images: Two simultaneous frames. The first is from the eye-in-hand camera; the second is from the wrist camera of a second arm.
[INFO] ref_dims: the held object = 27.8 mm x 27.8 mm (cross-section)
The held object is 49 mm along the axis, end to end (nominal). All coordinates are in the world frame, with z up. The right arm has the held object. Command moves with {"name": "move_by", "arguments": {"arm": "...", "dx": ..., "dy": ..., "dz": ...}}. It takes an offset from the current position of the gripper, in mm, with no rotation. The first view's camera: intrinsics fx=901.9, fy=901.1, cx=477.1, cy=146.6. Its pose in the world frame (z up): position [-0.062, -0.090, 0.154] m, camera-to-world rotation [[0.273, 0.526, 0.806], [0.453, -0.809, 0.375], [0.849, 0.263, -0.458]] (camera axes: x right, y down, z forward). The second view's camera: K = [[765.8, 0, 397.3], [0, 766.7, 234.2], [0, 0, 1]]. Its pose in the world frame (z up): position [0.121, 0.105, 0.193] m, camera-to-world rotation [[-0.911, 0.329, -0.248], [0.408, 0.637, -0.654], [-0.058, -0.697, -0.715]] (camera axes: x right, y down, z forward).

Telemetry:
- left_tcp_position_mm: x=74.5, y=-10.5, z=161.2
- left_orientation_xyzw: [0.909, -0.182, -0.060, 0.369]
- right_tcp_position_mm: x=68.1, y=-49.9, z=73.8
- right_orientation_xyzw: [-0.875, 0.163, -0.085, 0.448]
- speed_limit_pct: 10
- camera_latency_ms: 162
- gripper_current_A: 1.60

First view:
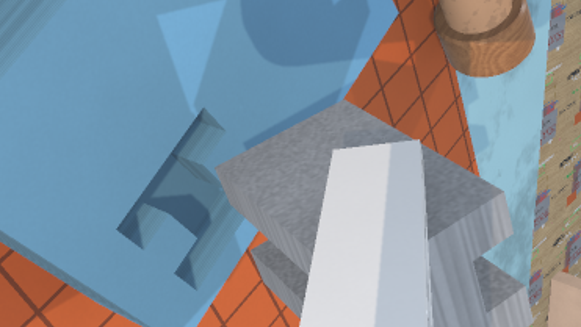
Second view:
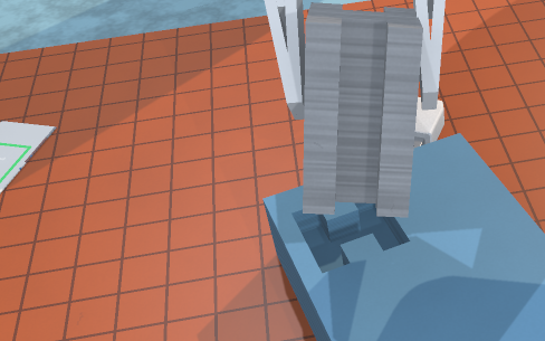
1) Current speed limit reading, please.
10%

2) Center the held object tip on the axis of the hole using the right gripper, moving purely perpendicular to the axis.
{"name": "move_by", "arguments": {"arm": "right", "dx": 0.4, "dy": -9.5, "dz": 0.0}}
